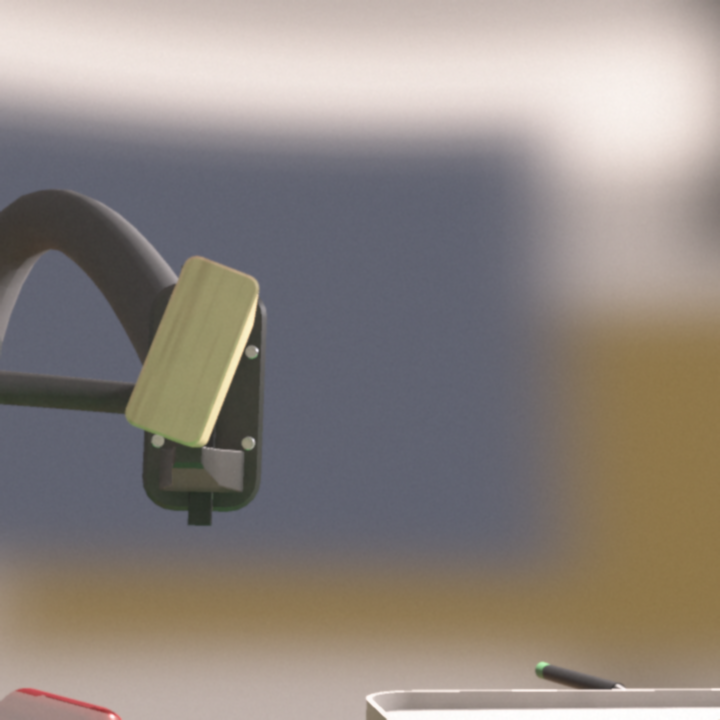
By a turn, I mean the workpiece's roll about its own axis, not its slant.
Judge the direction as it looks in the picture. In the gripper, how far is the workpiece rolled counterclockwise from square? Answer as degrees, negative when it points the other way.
-19

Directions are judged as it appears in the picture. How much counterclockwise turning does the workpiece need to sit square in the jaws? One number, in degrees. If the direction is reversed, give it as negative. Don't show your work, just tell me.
19

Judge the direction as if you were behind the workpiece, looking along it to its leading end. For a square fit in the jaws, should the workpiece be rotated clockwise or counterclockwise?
clockwise

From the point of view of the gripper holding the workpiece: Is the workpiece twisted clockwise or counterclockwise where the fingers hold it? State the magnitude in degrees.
19° counterclockwise
